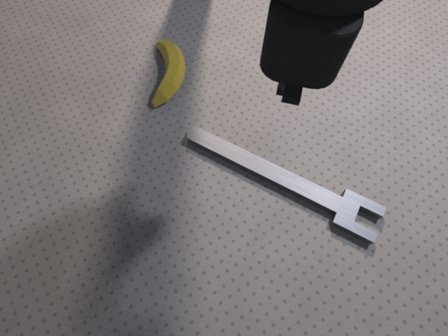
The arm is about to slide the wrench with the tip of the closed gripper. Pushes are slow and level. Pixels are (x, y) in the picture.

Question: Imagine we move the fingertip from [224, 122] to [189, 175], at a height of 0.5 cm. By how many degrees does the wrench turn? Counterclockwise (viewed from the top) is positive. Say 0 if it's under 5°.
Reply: 25

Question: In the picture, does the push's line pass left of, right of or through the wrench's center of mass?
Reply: Left of it

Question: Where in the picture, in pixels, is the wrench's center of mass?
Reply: [286, 180]
